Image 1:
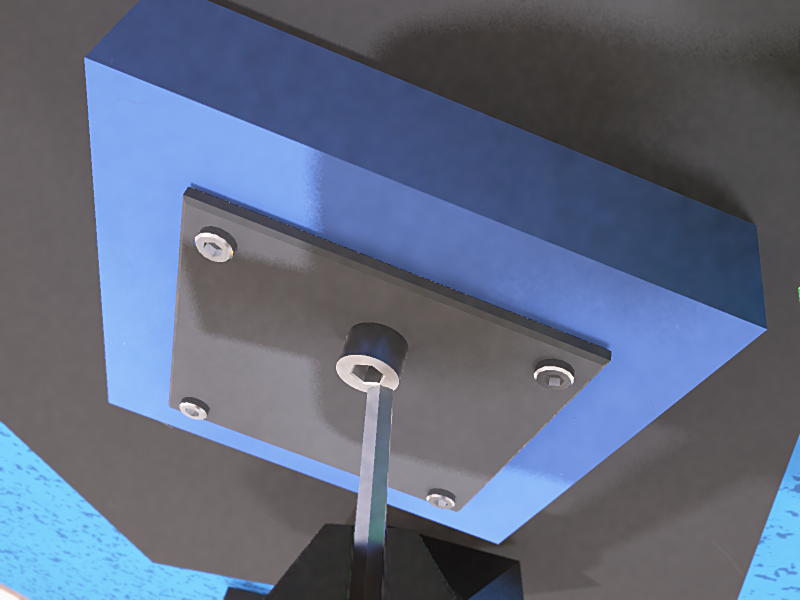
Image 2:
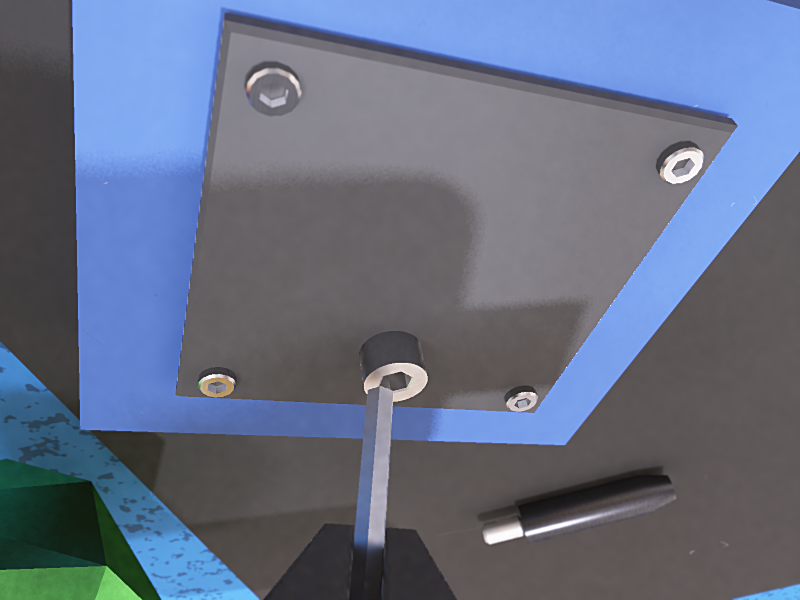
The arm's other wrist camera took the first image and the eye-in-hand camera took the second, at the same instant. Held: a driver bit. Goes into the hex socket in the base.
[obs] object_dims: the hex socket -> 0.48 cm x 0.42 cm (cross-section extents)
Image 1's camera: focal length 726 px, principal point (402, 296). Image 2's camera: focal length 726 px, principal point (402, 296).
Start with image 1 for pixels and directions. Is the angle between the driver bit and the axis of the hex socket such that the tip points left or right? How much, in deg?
left, 10.7°
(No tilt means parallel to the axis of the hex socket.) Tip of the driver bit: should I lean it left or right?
Right.
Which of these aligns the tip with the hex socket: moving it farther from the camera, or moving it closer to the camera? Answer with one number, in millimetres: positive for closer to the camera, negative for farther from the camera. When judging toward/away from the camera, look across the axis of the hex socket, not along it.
0
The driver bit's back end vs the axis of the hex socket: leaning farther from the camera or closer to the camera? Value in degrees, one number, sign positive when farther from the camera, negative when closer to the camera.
-3.5
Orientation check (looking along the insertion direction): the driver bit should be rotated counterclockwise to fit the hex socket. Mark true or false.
False
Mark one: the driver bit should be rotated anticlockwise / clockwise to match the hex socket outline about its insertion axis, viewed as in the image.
clockwise
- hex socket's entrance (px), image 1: (367, 374)
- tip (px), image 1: (380, 391)
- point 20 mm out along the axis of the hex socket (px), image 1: (324, 506)
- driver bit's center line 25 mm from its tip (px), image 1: (367, 571)
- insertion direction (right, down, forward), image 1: [0.24, -0.74, 0.63]
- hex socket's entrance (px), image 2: (395, 382)
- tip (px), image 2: (380, 393)
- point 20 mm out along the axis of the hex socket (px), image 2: (419, 512)
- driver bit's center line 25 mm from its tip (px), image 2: (367, 571)
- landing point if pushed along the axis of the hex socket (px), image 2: (378, 382)
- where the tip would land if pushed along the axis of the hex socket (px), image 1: (384, 380)
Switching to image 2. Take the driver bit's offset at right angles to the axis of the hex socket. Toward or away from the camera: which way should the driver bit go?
Away from the camera
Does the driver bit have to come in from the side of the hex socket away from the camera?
No
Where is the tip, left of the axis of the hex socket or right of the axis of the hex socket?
left
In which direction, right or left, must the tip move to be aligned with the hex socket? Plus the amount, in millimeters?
right, 2 mm
